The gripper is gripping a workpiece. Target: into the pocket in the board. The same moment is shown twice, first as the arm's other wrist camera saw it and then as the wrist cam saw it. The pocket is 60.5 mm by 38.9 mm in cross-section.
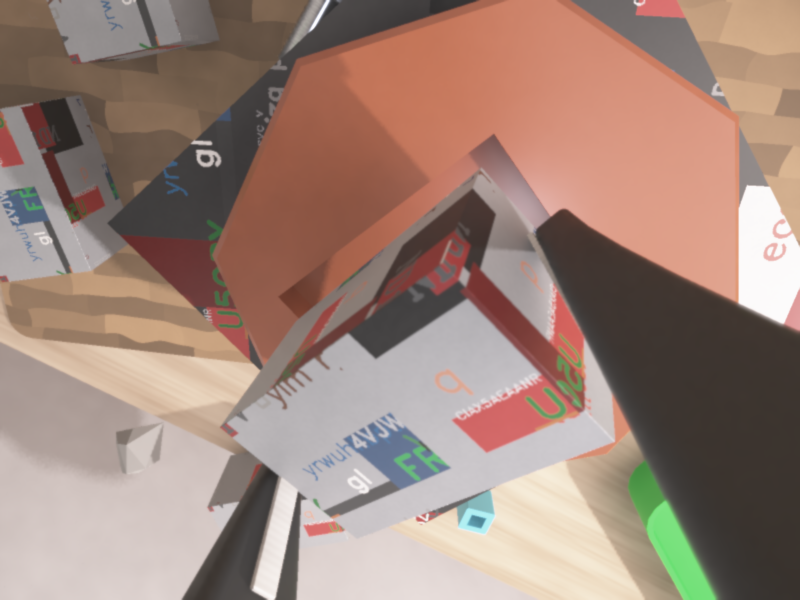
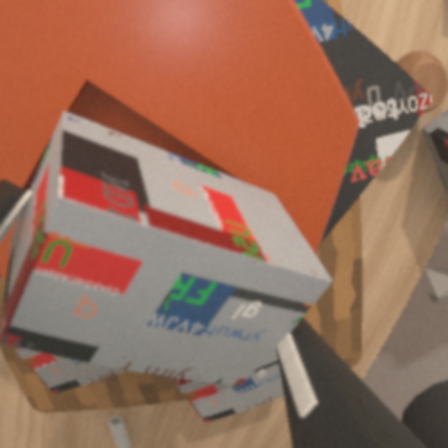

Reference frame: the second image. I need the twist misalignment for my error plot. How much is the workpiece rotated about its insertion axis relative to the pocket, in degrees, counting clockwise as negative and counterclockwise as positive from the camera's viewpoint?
7°
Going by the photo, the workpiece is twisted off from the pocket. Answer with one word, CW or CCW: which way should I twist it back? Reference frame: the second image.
CW
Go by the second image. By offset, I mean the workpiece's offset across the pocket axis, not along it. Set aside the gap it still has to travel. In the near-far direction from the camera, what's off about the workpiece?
It's too near the camera.
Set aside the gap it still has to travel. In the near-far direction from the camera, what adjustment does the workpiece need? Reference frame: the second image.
Move it farther from the camera.
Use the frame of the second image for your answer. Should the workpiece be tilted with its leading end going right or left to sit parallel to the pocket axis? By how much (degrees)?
Right, 13°
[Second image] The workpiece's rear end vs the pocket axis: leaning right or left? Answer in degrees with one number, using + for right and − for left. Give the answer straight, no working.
13
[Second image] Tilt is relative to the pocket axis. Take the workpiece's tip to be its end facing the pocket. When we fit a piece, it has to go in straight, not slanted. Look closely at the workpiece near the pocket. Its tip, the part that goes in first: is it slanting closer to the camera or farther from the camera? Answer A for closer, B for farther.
A
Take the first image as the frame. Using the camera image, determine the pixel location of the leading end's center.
[434, 314]
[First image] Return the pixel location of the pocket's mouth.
[430, 286]
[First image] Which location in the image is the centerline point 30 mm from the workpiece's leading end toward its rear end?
[396, 415]
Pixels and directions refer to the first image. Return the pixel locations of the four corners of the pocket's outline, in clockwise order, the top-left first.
[277, 296], [493, 133], [590, 275], [381, 404]
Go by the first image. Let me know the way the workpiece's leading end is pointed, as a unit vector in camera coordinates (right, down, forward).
[0.27, -0.55, 0.79]
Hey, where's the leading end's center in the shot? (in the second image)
[145, 215]
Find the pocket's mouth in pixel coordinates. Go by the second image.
[144, 200]
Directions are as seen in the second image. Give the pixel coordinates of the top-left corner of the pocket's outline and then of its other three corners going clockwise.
[86, 79], [276, 203], [194, 301], [17, 196]
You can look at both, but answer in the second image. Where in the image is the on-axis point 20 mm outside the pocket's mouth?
[138, 234]
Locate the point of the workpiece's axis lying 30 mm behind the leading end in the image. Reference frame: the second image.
[167, 301]
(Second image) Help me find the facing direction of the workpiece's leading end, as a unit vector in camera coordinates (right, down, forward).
[-0.21, -0.48, 0.85]
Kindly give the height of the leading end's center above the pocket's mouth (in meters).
0.0116 m
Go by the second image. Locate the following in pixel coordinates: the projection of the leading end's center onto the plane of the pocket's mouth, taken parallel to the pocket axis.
[148, 197]
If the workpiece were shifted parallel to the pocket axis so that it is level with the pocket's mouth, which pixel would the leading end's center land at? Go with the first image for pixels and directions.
[432, 291]
